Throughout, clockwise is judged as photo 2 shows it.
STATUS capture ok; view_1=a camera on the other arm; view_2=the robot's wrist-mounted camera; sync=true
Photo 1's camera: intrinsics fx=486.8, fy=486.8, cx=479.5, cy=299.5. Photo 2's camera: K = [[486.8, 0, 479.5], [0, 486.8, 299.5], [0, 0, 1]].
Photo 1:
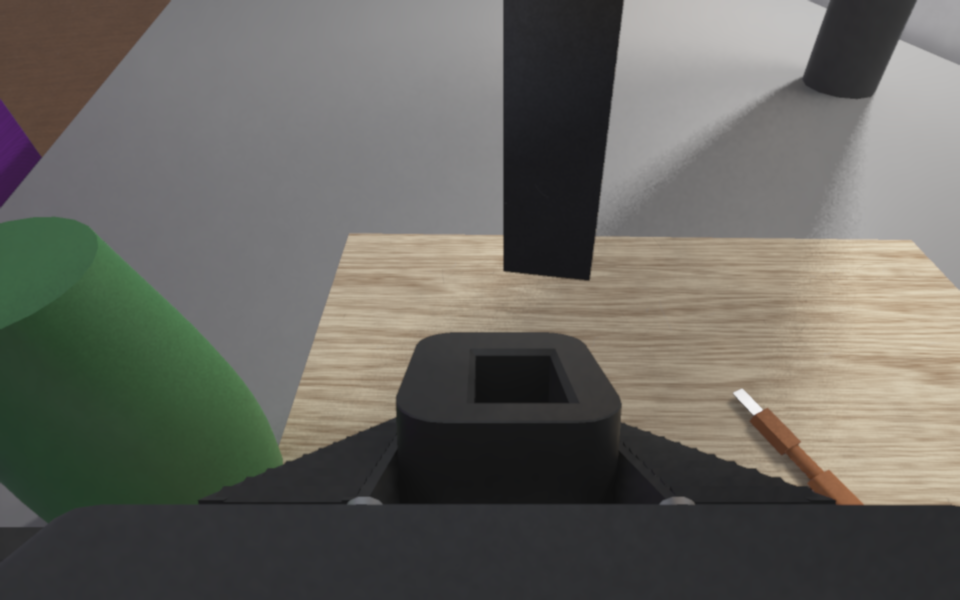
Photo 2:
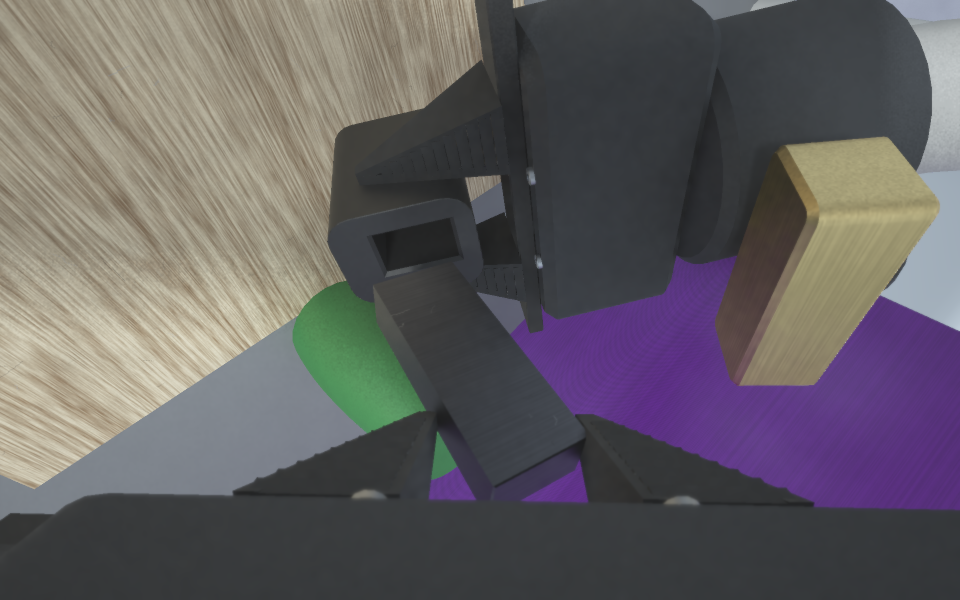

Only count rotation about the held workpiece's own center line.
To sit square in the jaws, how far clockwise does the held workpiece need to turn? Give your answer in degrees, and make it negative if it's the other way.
-5
